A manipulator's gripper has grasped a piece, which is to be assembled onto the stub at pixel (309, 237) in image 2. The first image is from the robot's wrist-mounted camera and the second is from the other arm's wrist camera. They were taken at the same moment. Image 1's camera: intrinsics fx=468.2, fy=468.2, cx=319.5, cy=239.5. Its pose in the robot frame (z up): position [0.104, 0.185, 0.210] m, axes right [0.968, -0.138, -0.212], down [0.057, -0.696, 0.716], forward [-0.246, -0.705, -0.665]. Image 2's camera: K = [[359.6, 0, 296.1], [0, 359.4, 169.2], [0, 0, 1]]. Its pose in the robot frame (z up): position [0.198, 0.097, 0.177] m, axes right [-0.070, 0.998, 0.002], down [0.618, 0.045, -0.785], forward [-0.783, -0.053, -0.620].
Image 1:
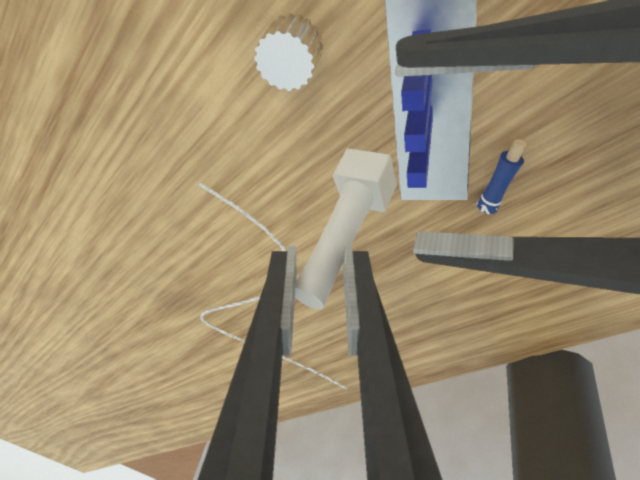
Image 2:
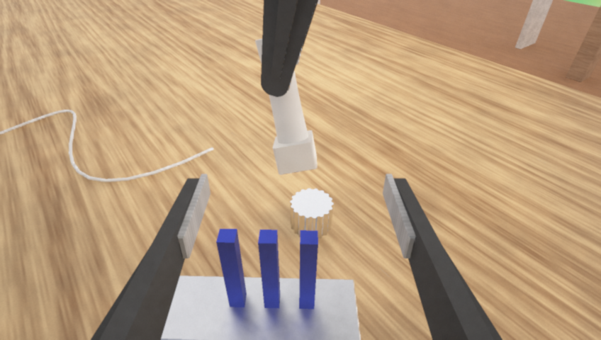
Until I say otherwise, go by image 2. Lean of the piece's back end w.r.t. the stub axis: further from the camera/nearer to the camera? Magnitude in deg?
Further, 15 deg
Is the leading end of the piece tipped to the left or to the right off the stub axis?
Right
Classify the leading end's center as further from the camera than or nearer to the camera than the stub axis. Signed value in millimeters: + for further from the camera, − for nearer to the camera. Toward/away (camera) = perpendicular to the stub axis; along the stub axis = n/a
+10.9
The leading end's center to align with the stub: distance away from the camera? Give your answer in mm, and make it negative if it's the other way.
-10.9
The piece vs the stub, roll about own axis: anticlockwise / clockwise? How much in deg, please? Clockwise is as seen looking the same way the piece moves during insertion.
Anticlockwise, 1 deg
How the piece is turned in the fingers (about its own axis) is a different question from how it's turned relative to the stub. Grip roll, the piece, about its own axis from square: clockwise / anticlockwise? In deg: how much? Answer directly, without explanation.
Anticlockwise, 17 deg
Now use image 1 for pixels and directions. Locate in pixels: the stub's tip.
(412, 101)
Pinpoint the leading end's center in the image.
(372, 167)
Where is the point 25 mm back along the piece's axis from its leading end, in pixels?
(342, 227)
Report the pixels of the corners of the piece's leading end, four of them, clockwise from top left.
(345, 147), (390, 154), (397, 186), (355, 178)
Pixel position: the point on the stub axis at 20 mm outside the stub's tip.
(407, 132)
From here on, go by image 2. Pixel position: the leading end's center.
(298, 164)
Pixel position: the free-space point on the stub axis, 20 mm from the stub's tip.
(310, 204)
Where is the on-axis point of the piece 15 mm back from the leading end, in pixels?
(291, 130)
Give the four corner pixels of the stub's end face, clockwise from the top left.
(300, 230), (317, 230), (318, 244), (299, 244)
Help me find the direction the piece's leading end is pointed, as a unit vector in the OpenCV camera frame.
[0.19, 0.90, 0.38]
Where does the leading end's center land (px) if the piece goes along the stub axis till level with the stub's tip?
(298, 219)
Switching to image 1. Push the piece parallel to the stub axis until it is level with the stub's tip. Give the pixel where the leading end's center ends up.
(383, 115)
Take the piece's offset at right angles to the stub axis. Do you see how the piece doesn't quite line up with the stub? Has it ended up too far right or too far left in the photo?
It's ended up too far left.
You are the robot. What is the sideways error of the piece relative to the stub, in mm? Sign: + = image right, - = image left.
-9.4 mm
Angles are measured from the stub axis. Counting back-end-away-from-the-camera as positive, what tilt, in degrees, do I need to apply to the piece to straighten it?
-15 degrees
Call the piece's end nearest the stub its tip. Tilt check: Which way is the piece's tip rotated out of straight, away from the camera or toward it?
The tip is rotated 15° toward the camera.
